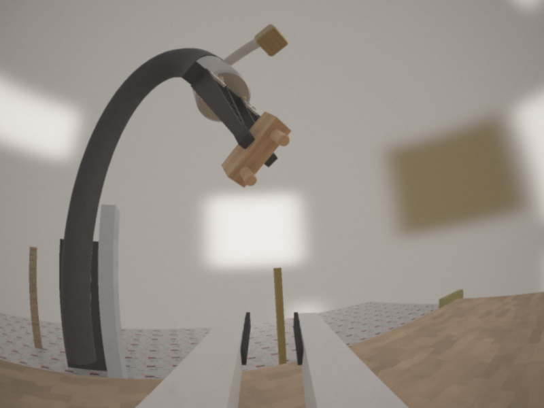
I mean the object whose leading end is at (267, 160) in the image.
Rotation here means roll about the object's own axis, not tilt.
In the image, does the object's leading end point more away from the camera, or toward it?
toward
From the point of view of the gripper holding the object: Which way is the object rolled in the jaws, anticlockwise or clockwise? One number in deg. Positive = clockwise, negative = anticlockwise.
+1
